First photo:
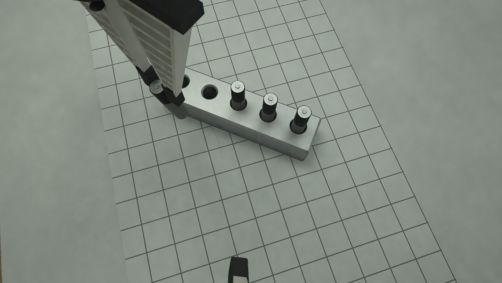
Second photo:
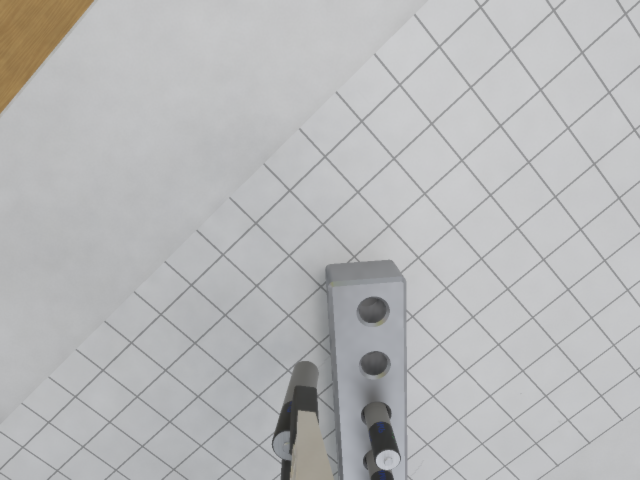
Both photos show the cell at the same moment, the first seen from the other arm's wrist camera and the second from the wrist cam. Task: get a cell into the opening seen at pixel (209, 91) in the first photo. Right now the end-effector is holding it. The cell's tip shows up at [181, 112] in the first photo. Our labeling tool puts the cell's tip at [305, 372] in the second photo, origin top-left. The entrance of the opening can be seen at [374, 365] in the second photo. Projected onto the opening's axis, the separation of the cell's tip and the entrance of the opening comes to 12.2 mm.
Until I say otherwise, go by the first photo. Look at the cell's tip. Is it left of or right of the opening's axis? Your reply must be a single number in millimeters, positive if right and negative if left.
-25.4
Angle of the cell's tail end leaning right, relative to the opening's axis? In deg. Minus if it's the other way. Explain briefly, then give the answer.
Tip at [181, 112]
30 mm back along its center line: [166, 96]
If it were straight, that would be at [173, 93]
The difference has a component of 7.4 px left
At about 1.56 px/mm, that's 7.4 / 1.56 = 4.7 mm
Its tail end leans asin(4.7 / 30) = 9° that way, so its tip points right
Answer: -9
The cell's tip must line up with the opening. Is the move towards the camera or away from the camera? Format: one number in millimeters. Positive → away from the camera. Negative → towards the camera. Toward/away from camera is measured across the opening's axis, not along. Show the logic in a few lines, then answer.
The first photo: tip at [181, 112], opening at [209, 91]
The second photo: tip at [305, 372], opening at [374, 365]
Let g be the gap along the axis, d the offset away from the first photo's camera, and s the offset to the right in the first photo
s ≈ -25.4 mm
In the first photo it looks -11.0 mm out along the axis: 0.49 g + 0.86 d + 0.09 s = -11.0
In the second photo it looks -4.7 mm out along the axis: 0.56 g - 0.4 d + 0.73 s = -4.7
Solving: g = 12.4 mm, d = -17.2 mm
Answer: 17.2
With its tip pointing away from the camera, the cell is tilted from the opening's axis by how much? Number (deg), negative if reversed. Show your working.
Tip at [181, 112]
30 mm back along its center line: [166, 96]
If it were straight, that would be at [173, 93]
The difference has a component of 0.4 px towards the camera
At about 1.34 px/mm, that's 0.4 / 1.34 = 0.3 mm
Its tail end leans asin(0.3 / 30) = 1° that way, so its tip points away from the camera
Answer: 1
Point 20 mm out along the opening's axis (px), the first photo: [206, 78]
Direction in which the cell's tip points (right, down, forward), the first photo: [0.13, 0.28, 0.95]
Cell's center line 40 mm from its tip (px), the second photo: [291, 437]
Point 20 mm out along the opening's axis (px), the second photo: [383, 394]
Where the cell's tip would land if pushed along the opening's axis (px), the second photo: [305, 355]
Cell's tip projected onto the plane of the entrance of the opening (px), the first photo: [184, 119]
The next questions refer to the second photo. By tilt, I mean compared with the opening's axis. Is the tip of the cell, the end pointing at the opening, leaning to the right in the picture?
Yes
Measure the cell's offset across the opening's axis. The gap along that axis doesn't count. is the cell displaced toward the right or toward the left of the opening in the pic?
toward the left
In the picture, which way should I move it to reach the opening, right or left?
right
